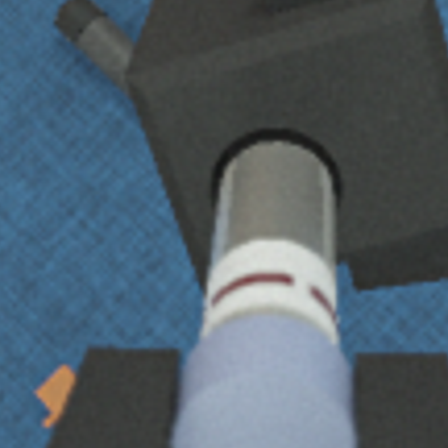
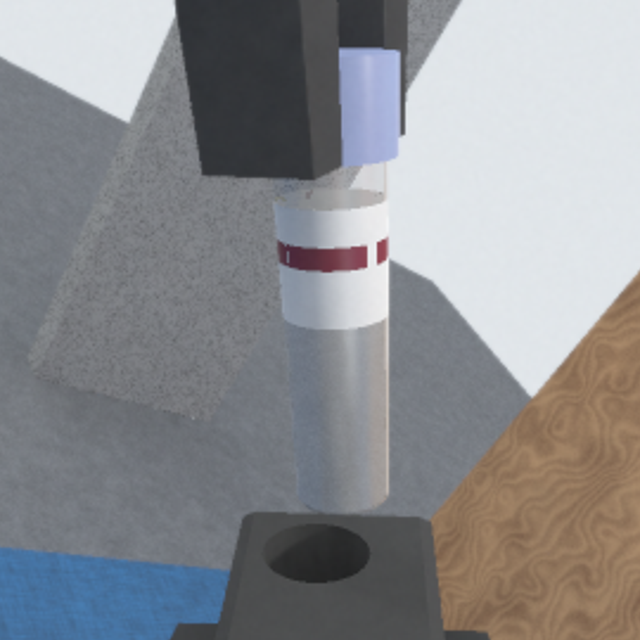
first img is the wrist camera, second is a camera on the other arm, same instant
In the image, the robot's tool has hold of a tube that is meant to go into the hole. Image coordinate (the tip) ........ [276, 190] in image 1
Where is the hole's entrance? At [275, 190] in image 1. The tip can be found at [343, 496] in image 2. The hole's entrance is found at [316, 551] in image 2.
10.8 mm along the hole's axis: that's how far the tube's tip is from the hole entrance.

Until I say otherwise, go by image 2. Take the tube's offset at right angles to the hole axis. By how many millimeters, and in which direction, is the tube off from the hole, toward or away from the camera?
1.7 mm toward the camera
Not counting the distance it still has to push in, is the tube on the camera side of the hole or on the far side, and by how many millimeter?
On the camera side, 1.7 mm.
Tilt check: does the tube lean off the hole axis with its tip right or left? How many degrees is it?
3° right
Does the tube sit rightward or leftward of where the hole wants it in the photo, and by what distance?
Rightward, 4.0 mm
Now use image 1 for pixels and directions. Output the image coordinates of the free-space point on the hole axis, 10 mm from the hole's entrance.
[274, 221]
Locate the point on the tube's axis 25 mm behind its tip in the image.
[271, 293]
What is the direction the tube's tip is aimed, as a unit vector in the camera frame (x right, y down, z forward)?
[0.02, -0.51, 0.86]
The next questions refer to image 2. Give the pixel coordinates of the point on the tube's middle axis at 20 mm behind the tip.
[337, 359]
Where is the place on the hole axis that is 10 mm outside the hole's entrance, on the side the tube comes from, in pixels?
[316, 494]
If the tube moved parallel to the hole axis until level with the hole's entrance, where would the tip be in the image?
[342, 558]
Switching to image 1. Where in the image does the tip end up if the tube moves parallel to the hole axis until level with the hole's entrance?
[278, 158]
